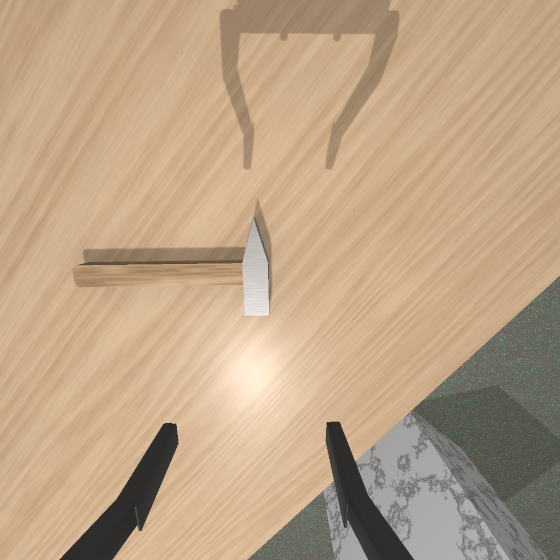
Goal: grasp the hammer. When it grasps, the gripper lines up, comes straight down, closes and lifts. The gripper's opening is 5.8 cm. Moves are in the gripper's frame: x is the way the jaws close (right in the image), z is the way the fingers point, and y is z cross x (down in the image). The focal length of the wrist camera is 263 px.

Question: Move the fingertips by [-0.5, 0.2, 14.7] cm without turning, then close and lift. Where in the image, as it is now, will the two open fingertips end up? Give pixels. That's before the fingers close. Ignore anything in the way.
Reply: [229, 307] and [291, 307]

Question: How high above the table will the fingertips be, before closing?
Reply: 1.1 cm

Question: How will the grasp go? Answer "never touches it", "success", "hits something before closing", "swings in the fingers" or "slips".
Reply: success

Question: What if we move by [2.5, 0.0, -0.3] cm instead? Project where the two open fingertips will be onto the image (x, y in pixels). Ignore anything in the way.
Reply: [241, 438] and [393, 436]

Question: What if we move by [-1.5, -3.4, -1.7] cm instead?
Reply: [94, 385] and [290, 383]

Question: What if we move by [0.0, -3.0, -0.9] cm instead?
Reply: [159, 379] and [334, 378]

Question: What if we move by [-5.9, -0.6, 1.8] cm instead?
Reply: [58, 391] and [188, 390]
